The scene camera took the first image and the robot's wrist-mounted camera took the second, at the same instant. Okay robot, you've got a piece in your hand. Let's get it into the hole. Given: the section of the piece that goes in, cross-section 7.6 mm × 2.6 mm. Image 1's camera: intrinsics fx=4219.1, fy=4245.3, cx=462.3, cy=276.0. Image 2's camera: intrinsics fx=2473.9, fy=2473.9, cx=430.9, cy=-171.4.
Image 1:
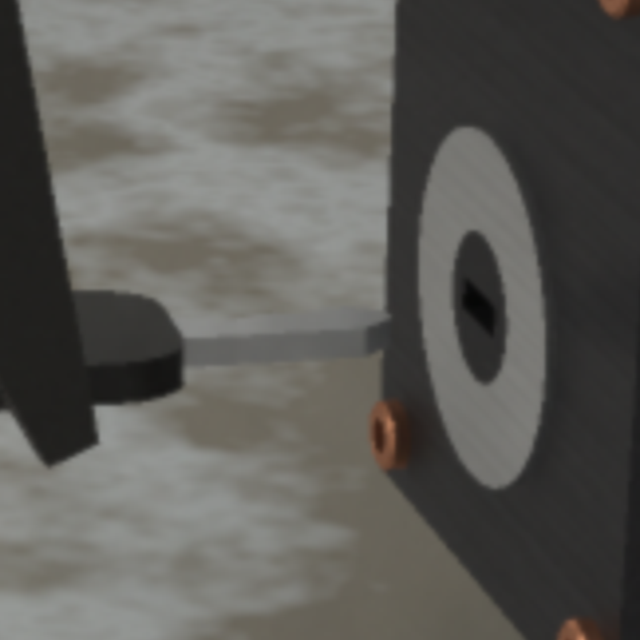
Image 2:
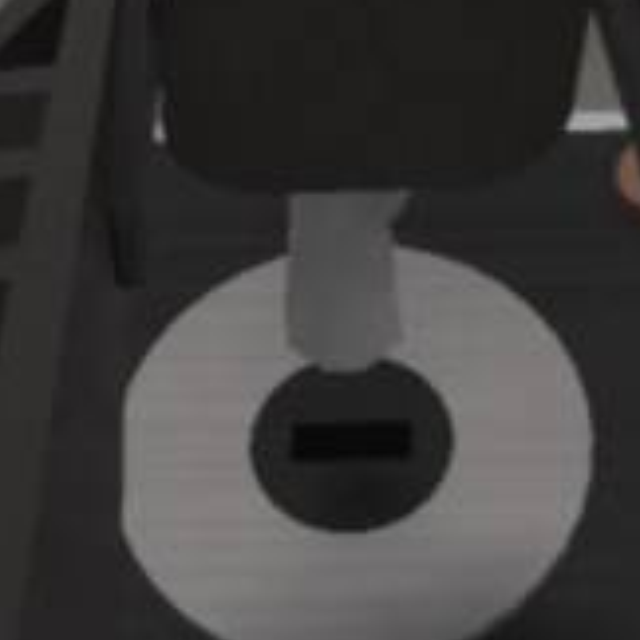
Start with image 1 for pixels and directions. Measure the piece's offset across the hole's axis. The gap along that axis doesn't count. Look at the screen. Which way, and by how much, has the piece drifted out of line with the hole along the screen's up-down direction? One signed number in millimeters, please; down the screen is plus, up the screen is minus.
+1.1 mm
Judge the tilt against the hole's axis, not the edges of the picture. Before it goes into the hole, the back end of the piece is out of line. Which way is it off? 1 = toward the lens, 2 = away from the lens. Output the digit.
2
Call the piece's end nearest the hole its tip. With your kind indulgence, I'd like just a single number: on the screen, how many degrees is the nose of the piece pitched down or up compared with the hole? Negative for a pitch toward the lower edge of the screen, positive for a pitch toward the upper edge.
-2°
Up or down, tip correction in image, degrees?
Up 2°
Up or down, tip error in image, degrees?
Down 2°
